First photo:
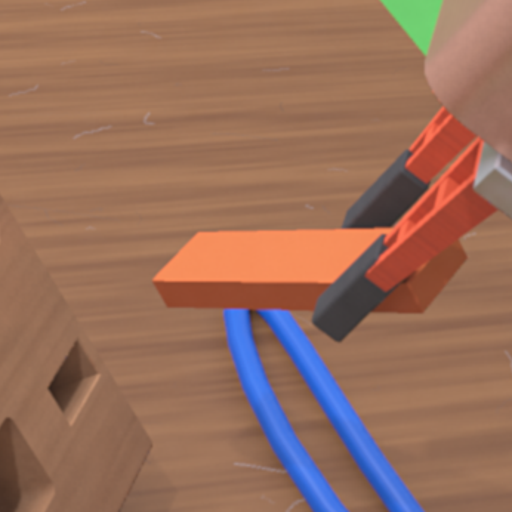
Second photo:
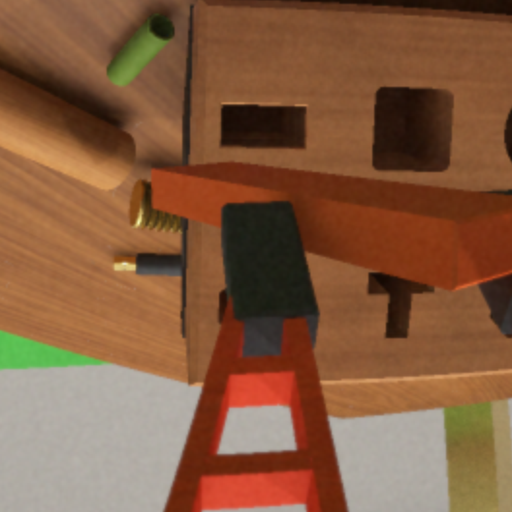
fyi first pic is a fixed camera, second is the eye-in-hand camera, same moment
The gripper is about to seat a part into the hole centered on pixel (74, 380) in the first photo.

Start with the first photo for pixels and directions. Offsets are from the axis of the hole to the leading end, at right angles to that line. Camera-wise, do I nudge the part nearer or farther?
nearer
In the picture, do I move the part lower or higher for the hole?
Move it lower in the picture.
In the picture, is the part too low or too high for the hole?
It's too high in the picture.
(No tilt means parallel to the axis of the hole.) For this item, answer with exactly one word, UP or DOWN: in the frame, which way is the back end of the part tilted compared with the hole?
DOWN
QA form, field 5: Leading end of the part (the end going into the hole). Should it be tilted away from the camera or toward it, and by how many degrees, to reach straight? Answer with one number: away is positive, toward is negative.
-22°
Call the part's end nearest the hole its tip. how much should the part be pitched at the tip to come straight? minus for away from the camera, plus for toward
+22°
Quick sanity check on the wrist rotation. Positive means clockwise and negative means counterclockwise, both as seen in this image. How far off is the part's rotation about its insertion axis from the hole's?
-3°
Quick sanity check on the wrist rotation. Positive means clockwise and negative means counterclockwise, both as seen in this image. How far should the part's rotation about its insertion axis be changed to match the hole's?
3°
